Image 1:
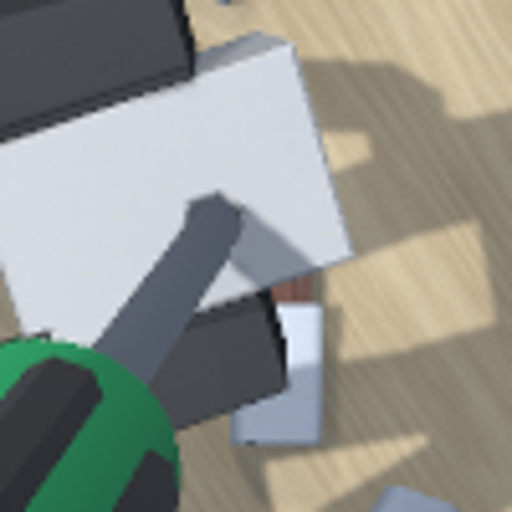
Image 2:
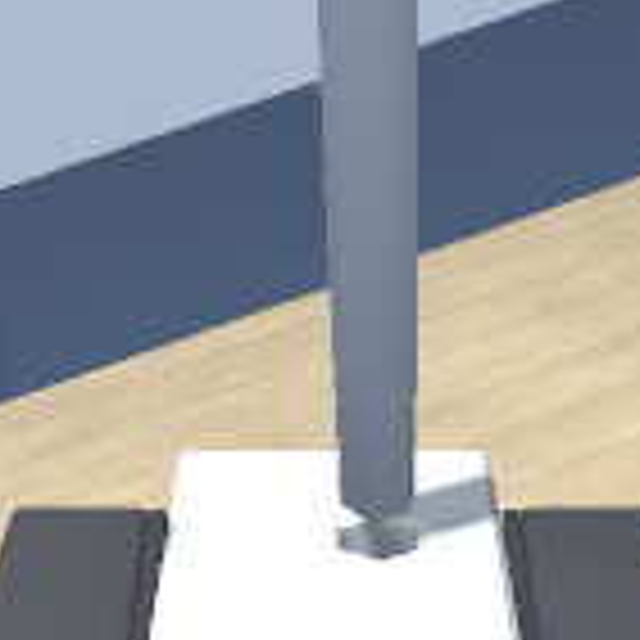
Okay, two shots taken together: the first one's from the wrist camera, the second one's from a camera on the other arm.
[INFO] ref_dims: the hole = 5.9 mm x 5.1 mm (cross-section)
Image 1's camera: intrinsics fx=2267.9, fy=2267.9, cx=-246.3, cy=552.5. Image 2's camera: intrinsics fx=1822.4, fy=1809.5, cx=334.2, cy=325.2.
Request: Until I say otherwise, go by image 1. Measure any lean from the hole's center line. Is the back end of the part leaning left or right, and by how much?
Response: Left, 17°
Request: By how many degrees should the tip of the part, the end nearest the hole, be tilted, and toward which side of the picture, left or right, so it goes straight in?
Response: 17° to the left
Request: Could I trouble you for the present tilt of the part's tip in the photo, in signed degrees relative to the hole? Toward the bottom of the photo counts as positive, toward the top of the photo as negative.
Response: -4°
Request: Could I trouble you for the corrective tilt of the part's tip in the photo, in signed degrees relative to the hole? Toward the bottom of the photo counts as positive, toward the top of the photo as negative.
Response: +4°
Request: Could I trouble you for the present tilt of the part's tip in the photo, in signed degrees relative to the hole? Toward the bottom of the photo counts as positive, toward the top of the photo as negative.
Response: -4°
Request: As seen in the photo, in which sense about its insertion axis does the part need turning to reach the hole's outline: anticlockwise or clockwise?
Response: anticlockwise
